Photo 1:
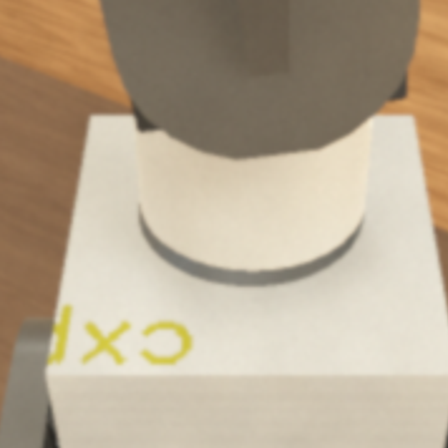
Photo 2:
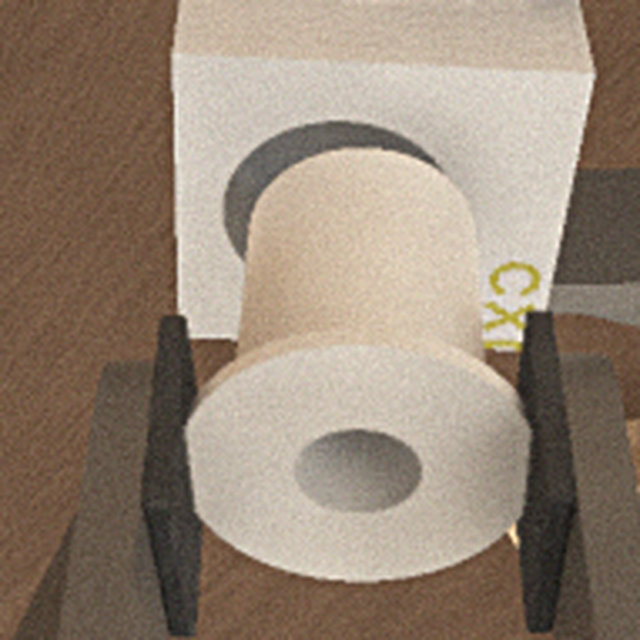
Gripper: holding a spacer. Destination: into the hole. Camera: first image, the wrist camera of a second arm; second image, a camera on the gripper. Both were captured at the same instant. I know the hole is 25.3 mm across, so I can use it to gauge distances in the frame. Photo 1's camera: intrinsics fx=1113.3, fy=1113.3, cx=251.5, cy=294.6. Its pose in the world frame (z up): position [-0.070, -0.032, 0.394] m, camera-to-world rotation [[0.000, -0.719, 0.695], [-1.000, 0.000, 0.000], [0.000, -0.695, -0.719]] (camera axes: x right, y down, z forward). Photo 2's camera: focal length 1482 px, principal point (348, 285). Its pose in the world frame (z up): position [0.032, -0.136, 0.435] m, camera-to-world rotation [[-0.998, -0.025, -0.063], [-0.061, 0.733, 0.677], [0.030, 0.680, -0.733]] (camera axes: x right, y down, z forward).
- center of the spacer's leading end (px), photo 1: (252, 195)
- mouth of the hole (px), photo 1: (251, 208)
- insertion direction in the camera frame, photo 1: [0.00, 0.71, 0.70]
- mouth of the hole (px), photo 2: (338, 215)
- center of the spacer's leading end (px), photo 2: (362, 238)
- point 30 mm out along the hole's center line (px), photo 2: (339, 420)
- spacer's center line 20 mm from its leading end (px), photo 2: (359, 373)
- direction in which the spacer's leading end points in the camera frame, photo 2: [0.02, -0.67, 0.74]
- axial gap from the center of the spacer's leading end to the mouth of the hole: 4 mm
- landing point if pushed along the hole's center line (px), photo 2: (361, 214)
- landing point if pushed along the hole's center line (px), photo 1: (252, 223)

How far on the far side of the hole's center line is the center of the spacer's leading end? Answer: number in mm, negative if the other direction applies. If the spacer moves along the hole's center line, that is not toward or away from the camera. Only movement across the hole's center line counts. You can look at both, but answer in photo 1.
-3

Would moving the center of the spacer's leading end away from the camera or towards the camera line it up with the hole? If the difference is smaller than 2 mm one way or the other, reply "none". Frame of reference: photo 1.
away

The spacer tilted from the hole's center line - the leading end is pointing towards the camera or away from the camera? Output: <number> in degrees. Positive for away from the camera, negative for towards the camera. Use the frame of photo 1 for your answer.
-1.5

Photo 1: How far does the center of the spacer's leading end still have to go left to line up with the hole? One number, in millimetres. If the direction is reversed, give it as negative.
0

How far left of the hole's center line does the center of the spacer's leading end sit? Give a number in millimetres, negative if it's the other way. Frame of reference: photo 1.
0

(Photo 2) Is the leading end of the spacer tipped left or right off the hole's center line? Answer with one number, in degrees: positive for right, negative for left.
1.5
